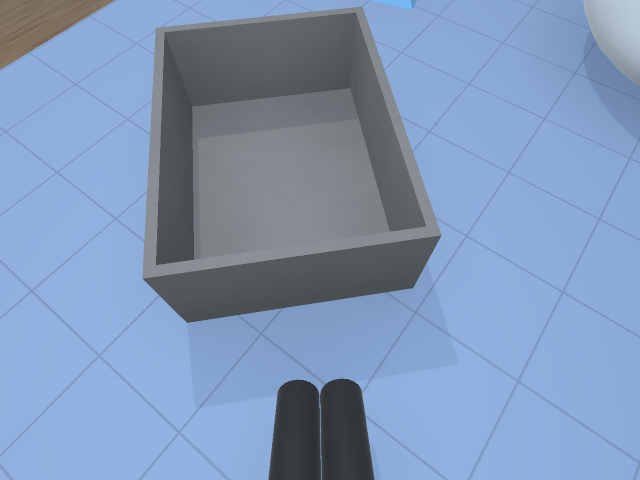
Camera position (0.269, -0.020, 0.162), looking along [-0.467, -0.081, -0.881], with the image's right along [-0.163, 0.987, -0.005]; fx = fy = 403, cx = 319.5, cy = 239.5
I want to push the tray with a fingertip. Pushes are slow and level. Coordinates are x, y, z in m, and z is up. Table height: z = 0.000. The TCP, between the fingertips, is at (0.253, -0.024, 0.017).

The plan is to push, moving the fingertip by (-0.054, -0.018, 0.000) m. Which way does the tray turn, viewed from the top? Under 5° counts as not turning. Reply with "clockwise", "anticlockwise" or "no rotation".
no rotation

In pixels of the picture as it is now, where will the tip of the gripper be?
(296, 252)

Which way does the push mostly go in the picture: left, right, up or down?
up

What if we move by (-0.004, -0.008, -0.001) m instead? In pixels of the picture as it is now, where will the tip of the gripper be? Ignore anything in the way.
(300, 387)

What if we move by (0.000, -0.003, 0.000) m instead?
(312, 401)

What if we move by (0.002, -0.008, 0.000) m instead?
(295, 404)

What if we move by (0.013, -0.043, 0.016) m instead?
(166, 418)
